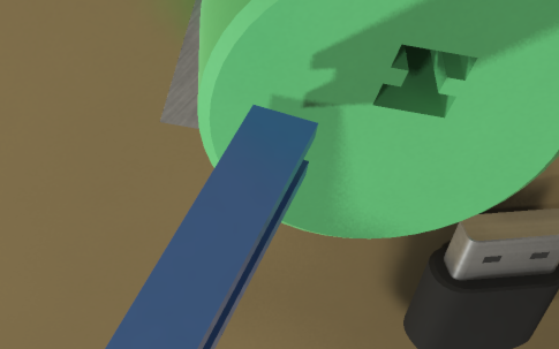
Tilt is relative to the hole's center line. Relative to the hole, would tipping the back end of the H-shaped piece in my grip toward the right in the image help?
Yes
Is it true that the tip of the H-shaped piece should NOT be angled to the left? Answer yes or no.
no
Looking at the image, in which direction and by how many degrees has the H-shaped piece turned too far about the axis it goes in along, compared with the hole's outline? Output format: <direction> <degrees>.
counterclockwise 8
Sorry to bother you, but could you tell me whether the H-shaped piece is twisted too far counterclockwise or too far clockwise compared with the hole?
Counterclockwise
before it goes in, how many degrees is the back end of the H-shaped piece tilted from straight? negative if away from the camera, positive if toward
+7°
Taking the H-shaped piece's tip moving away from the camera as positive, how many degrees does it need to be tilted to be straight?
-7°
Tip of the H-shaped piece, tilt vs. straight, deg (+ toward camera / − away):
-7°
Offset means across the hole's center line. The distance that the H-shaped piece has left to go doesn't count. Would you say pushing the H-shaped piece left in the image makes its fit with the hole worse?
Yes
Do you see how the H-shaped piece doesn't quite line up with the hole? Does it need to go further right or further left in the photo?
It needs to go further right.
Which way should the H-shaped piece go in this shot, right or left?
It should go right.
